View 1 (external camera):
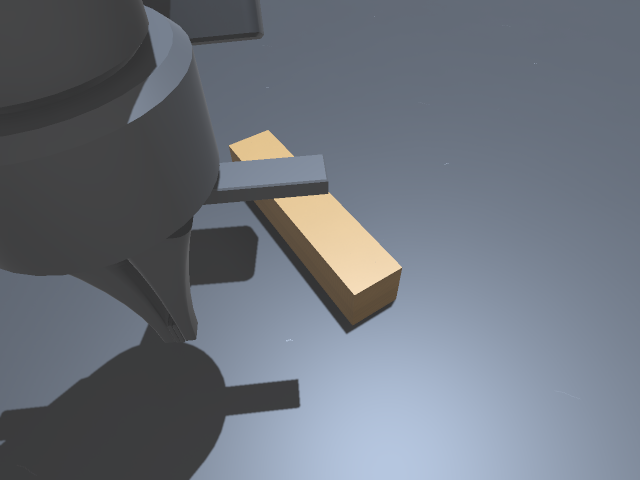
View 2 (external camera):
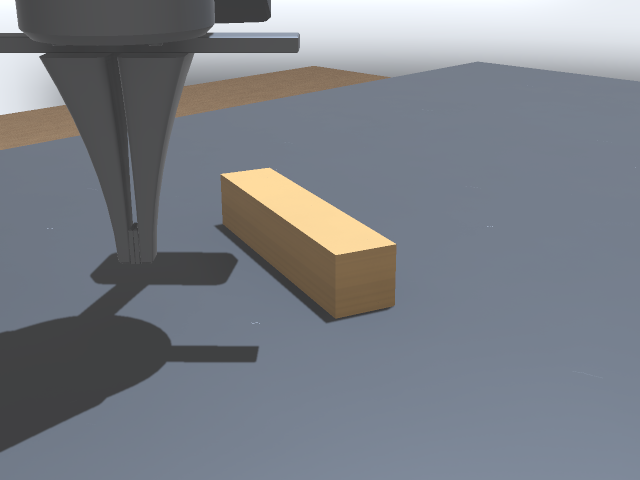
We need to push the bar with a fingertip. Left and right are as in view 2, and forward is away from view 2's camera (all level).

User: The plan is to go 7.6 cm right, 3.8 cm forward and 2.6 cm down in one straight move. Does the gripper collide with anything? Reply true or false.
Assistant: true
